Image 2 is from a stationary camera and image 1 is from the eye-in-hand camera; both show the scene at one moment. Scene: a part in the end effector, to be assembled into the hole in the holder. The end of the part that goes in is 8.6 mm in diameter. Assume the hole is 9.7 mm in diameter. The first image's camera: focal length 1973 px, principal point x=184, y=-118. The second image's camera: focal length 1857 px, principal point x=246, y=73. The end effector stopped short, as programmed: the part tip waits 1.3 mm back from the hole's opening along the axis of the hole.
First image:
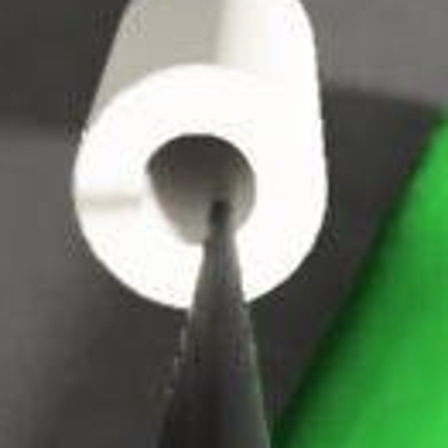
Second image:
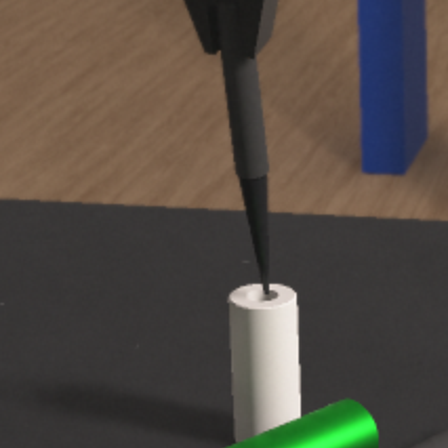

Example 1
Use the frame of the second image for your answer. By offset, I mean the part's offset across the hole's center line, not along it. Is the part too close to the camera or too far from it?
Too close
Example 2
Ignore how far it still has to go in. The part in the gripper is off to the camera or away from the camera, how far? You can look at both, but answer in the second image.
To the camera, 1.9 mm.
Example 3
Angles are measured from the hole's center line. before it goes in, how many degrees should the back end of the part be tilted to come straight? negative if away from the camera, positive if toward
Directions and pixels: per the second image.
-10°
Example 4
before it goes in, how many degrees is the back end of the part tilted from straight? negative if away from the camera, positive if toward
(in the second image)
+10°
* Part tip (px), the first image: x=222, y=208
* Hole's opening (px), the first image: x=198, y=189
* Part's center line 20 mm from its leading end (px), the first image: x=217, y=346
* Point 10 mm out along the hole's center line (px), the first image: x=193, y=229
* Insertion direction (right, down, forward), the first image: [0.04, -0.15, 0.99]
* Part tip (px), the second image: x=266, y=293
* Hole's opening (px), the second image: x=262, y=295
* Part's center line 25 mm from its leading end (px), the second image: x=258, y=219
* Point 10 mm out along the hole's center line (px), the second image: x=261, y=263
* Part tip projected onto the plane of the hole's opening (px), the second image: x=266, y=297
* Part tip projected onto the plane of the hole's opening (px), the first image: x=222, y=203
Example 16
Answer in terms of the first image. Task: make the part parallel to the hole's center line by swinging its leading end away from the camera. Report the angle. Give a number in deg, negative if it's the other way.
10
